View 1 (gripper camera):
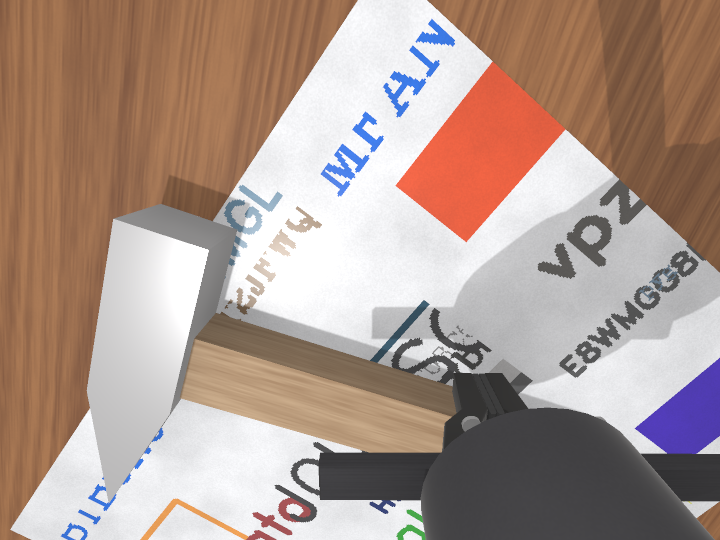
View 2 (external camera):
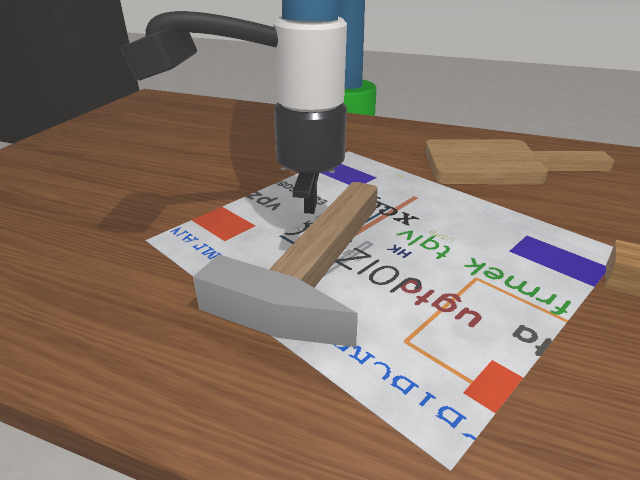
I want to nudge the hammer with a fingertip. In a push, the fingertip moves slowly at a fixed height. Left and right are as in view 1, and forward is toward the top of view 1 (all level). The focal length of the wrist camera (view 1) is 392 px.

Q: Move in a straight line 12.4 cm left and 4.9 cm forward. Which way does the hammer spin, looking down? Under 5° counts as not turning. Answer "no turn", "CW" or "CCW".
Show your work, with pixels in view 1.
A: The push goes from (477, 382) to (149, 265).
In view 1, it goes mostly left.
The center of mass is at (180, 345). Projected to the push's height, it's at (175, 351).
The push's line passes above the center of mass.
Pushing left, above the center of mass, turns it counterclockwise.
Answer: CCW
